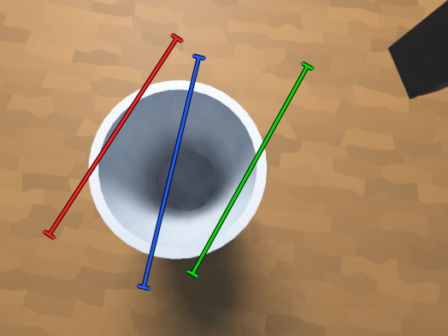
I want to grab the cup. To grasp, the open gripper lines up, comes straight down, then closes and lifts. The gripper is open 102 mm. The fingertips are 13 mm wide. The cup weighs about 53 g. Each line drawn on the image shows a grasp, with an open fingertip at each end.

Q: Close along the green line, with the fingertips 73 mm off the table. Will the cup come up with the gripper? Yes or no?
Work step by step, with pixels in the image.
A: Open fingertips: [192, 273] and [307, 66]
Way in: clear.
The fingers overlap it by 21 mm from their tips.
They only catch its edge, so the first finger pushes it aside.
Answer: No
